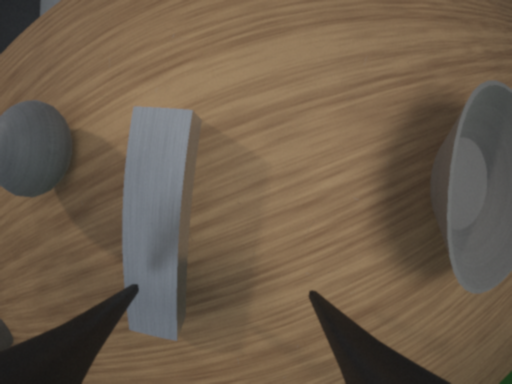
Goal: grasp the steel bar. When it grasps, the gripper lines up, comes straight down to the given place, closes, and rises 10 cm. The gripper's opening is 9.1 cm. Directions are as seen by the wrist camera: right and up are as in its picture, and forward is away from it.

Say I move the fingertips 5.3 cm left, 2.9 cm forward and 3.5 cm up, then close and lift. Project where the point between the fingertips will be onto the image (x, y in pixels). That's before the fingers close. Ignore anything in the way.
(145, 219)

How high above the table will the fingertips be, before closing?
0.7 cm

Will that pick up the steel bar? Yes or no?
Yes

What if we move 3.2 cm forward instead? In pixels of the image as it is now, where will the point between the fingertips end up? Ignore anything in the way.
(228, 275)

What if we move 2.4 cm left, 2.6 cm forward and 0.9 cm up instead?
(187, 262)
